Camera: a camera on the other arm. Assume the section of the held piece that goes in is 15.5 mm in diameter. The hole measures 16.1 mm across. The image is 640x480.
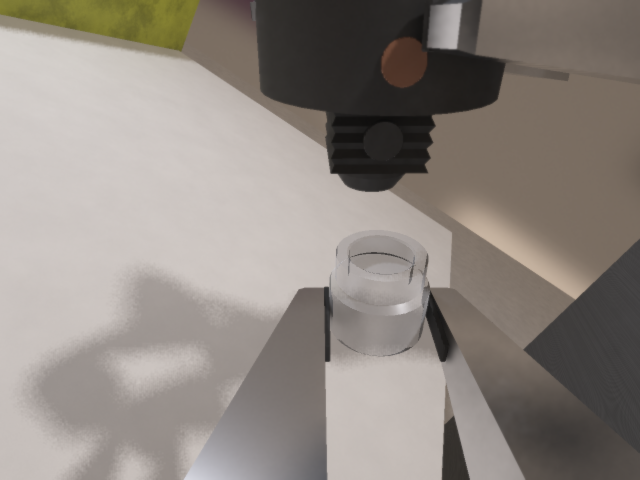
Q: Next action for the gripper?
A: Move the held piece 4.1 mm right and 6.3 mm away from the camera. Then slide it straight in.
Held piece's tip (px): (369,181)
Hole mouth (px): (381,253)
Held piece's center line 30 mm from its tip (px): (381,15)
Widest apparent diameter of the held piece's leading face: 52 px
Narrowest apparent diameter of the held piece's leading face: 20 px
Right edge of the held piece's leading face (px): (395,183)
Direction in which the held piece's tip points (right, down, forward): [-0.01, 0.86, 0.51]
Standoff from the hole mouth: 21.6 mm
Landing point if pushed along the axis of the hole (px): (363,266)
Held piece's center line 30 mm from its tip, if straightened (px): (380,15)
